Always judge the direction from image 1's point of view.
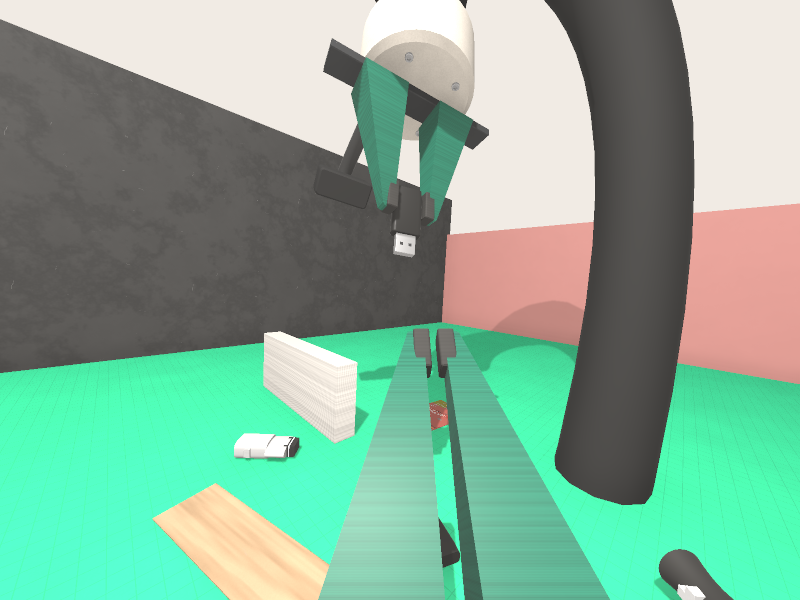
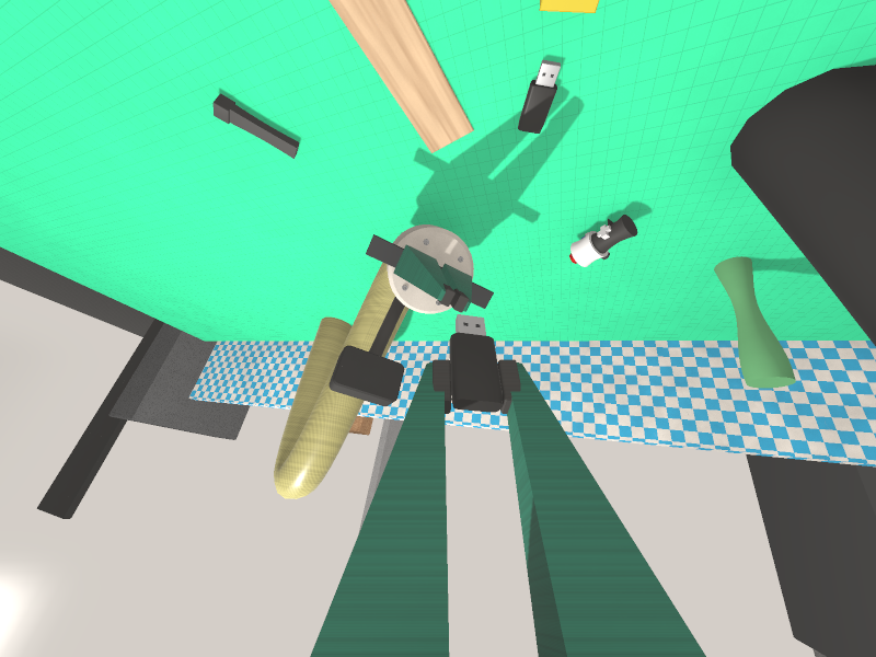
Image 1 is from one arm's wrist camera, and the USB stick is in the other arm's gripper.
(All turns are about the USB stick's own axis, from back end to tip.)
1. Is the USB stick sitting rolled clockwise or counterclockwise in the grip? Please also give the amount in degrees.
counterclockwise, 11°

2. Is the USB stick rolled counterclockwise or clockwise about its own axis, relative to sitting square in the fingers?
counterclockwise
